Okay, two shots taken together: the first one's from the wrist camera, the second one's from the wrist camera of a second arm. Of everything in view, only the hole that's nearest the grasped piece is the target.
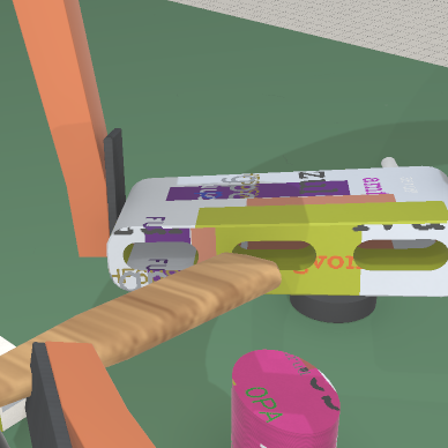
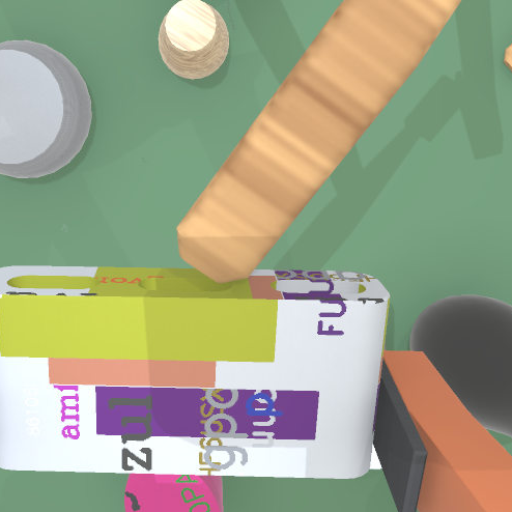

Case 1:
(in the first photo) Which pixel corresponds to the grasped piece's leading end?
(258,265)
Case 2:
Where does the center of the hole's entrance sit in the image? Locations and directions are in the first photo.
(273,255)
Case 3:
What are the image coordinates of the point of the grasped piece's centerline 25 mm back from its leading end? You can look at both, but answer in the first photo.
(187,297)
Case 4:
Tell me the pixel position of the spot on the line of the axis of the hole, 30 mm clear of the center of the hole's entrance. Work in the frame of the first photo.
(271,315)
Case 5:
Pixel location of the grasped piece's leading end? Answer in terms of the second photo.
(200,268)
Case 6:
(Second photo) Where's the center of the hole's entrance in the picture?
(185,284)
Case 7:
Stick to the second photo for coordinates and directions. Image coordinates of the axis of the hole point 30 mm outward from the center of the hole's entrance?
(188,126)
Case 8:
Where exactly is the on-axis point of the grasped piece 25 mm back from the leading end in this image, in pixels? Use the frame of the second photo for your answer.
(281,163)
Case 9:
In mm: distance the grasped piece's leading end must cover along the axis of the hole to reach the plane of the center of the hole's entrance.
3.0 mm
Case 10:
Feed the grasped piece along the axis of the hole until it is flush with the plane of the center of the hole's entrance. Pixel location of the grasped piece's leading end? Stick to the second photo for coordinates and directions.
(200,282)
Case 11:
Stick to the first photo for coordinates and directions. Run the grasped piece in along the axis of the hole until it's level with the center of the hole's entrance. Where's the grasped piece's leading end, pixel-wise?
(259,260)
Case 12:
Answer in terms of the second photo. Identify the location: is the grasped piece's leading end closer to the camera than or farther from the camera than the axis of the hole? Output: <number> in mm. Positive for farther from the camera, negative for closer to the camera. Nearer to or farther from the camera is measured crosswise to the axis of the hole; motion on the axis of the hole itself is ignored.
1.2
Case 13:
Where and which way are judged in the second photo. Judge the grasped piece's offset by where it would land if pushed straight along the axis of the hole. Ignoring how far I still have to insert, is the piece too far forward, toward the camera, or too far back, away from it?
It's too far back.
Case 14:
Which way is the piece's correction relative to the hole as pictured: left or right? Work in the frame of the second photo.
Left
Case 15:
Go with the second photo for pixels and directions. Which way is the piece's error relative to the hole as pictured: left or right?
Right
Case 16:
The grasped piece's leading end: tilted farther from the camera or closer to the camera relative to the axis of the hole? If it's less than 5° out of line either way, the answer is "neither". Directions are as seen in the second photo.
neither
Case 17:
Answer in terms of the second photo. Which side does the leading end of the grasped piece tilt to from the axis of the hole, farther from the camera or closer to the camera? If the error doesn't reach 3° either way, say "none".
Farther
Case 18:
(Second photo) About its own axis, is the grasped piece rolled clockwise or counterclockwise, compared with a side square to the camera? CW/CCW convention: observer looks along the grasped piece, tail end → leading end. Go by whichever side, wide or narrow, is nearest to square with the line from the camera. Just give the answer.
Counterclockwise
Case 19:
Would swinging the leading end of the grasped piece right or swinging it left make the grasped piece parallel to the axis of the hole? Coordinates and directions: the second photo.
Right
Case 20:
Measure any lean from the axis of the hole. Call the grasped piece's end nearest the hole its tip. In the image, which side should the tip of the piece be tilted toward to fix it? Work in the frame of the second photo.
Right
